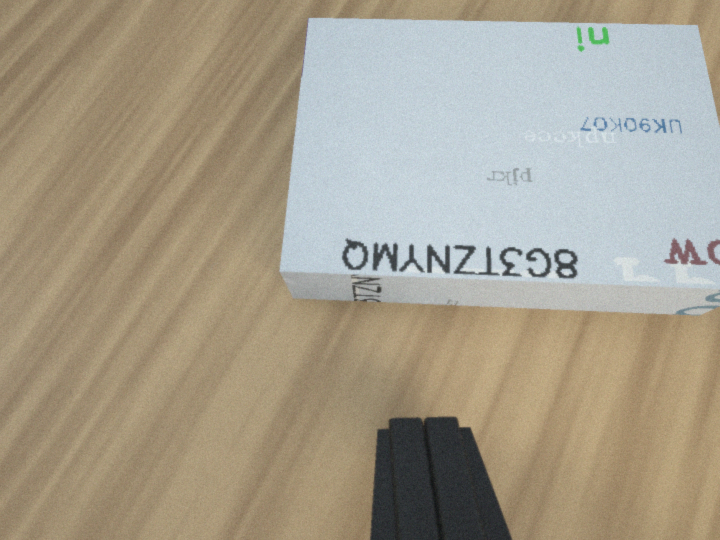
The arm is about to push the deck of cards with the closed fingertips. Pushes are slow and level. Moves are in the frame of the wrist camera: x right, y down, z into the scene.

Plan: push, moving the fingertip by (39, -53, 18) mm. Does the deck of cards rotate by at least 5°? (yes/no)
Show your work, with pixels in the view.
The push goes from (422, 452) to (577, 200).
In the view, it goes mostly up.
The center of mass is at (496, 161).
The push's line passes right of the center of mass.
Pushing up, right of the center of mass, turns it counterclockwise.
Answer: yes

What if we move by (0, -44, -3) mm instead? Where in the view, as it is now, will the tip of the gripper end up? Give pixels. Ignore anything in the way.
(423, 233)

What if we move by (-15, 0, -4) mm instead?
(347, 459)

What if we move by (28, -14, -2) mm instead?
(565, 384)
